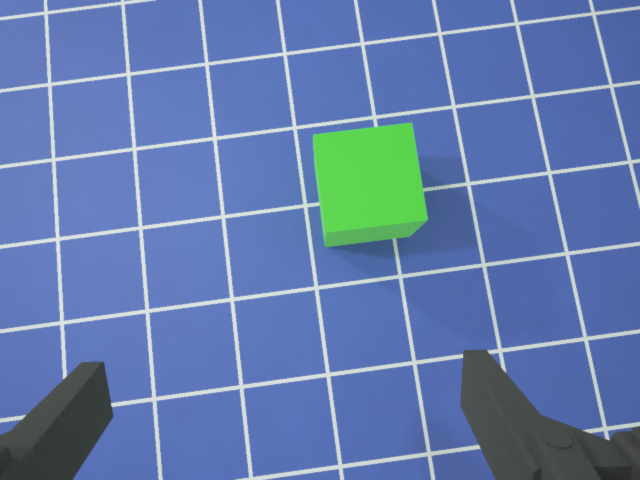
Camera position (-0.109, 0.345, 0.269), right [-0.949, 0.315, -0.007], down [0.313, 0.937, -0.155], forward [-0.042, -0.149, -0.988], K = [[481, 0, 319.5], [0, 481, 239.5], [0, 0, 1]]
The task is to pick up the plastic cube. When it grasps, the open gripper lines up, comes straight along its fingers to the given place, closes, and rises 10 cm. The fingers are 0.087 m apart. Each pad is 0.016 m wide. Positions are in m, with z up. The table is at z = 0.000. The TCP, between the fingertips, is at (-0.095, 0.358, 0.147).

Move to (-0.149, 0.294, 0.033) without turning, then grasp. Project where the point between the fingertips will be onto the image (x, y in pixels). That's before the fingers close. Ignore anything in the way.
(367, 193)

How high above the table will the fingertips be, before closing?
0.033 m

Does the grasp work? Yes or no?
Yes

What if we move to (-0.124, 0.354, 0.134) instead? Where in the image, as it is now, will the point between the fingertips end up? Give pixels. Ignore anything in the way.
(385, 329)

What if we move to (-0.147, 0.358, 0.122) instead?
(454, 317)

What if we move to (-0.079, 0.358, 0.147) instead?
(222, 405)
